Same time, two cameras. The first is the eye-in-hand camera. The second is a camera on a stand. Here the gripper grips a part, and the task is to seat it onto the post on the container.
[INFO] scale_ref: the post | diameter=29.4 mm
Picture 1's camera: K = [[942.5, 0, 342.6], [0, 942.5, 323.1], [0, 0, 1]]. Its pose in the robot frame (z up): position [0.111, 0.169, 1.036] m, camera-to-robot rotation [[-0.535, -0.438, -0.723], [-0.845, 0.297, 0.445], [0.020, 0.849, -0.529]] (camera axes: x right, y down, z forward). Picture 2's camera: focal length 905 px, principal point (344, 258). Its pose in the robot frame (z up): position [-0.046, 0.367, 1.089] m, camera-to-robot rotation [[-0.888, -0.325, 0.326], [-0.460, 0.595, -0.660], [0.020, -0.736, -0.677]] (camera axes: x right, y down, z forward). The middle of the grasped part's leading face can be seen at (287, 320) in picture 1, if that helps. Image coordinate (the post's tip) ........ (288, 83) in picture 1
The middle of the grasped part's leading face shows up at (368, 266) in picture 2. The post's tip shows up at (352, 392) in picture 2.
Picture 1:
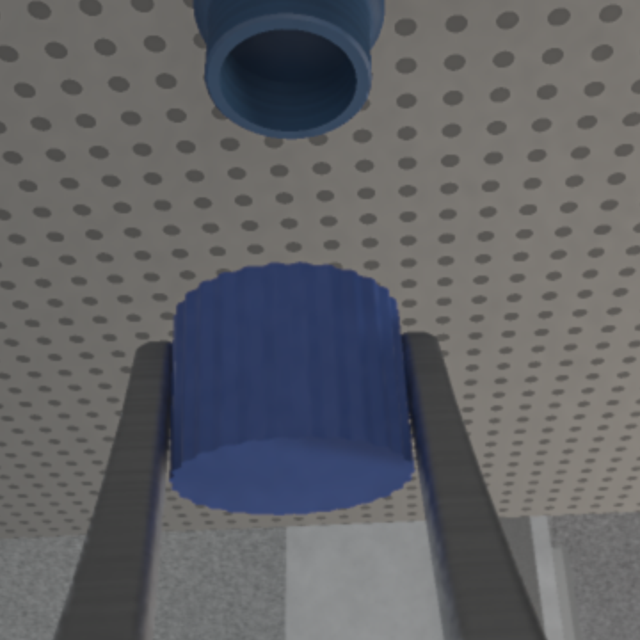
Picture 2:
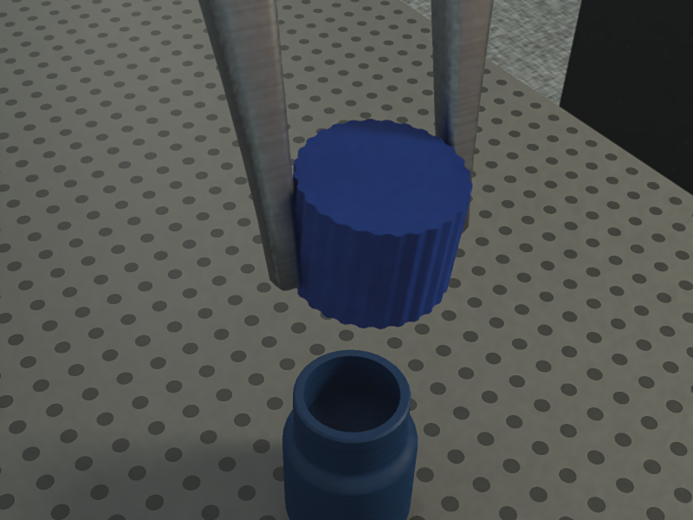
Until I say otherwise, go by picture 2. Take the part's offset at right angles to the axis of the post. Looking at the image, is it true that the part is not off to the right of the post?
No
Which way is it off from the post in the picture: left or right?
Right
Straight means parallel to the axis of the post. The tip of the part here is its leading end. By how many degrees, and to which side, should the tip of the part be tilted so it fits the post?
4° to the right
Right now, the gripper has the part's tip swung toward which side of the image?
Left
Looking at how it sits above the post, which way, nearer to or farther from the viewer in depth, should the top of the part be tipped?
Away from the viewer
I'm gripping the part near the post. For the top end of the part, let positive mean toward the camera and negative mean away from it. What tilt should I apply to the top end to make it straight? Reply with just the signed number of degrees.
-2
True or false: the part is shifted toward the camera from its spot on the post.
True
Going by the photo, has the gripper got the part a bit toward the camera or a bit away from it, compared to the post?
A bit toward the camera, 3.6 mm.
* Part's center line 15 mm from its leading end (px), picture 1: (290, 411)
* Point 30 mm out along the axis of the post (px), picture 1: (286, 218)
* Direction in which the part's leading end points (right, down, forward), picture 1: [-0.06, -0.88, 0.46]
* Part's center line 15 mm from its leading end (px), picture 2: (376, 214)
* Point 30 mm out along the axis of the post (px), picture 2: (355, 308)
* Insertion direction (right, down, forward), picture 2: [-0.02, 0.74, 0.68]
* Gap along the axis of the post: 46.3 mm
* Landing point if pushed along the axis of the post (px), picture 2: (361, 404)
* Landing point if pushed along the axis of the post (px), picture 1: (290, 101)
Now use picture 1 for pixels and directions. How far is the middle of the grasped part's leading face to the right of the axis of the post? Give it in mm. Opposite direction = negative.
0.3
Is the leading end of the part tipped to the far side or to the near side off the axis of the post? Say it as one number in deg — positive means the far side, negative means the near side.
-4
